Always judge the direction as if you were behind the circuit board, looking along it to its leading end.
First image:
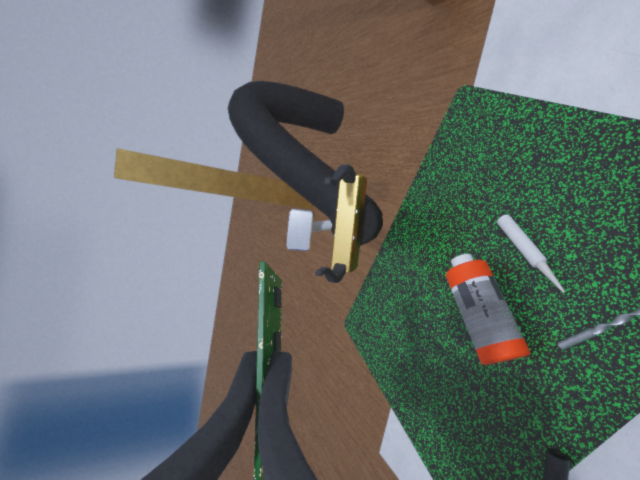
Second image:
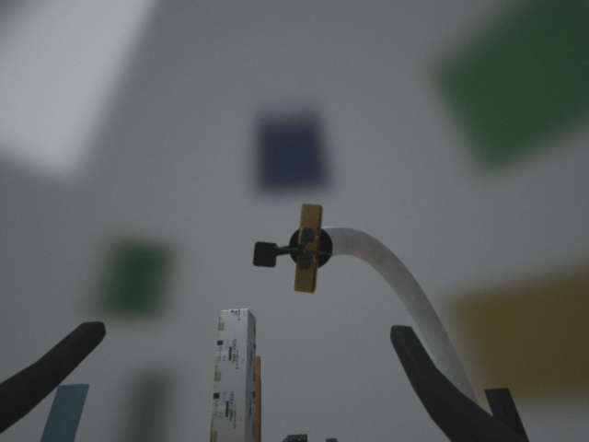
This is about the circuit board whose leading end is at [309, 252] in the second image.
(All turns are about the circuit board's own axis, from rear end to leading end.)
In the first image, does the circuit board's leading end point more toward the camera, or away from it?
away
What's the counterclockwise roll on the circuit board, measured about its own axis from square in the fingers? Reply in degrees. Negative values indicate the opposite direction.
2
